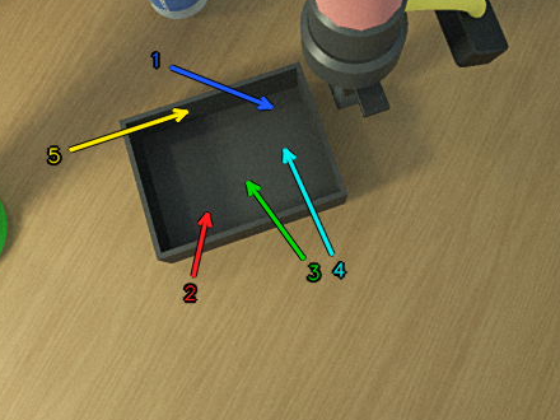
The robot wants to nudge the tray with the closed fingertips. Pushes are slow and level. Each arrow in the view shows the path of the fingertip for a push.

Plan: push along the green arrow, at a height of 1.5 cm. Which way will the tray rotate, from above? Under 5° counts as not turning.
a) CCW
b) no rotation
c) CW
b
